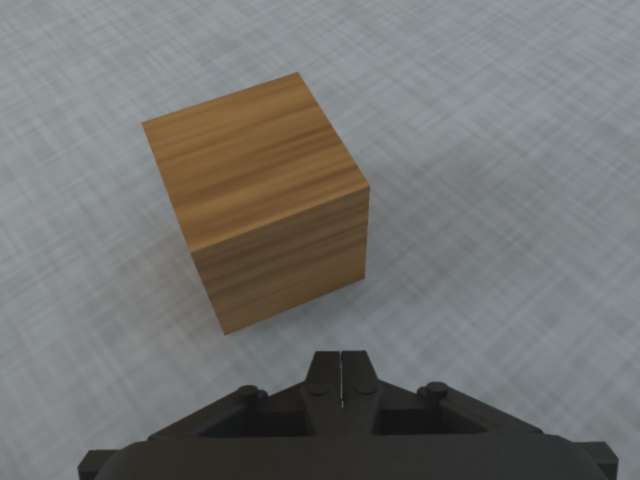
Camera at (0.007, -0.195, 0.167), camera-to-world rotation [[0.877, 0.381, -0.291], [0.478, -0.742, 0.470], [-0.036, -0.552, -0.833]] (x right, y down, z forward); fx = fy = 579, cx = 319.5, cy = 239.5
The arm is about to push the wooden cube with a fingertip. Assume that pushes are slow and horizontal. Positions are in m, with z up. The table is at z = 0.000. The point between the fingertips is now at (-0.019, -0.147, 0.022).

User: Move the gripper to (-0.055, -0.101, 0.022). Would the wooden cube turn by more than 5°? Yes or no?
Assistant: Yes
